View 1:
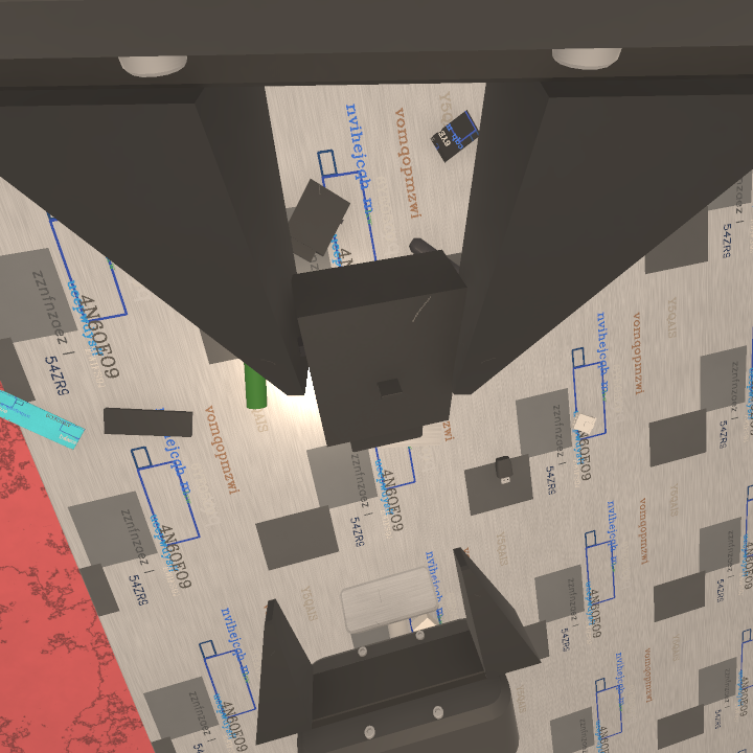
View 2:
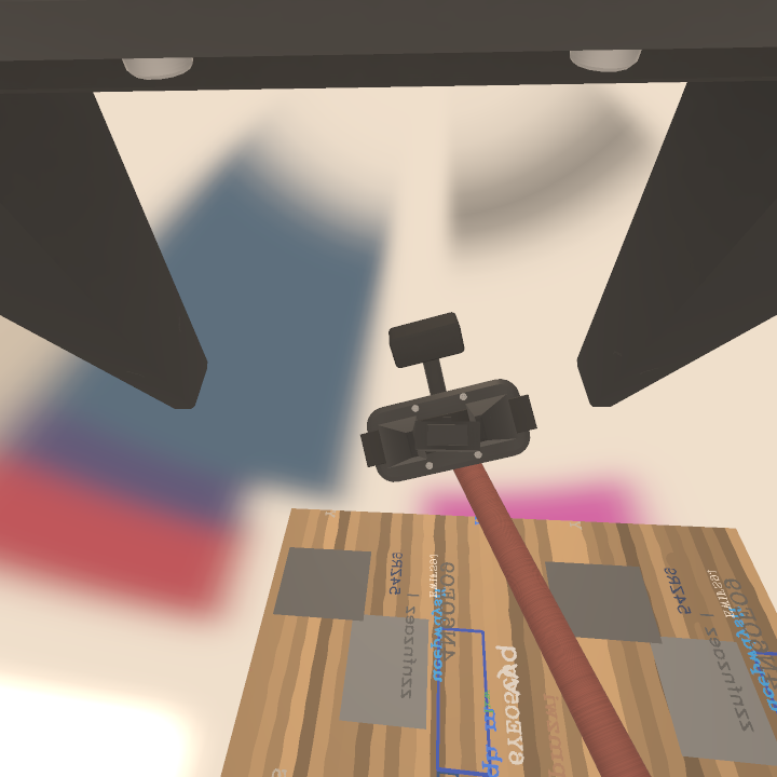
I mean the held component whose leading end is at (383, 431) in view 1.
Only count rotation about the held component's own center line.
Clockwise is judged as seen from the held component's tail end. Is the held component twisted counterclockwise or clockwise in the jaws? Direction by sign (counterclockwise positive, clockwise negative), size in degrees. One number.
14
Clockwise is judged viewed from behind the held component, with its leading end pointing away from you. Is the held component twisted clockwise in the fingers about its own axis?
no
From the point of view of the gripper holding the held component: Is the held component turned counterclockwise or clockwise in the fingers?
counterclockwise
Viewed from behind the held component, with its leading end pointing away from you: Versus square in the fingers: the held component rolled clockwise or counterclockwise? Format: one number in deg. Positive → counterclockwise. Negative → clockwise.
14
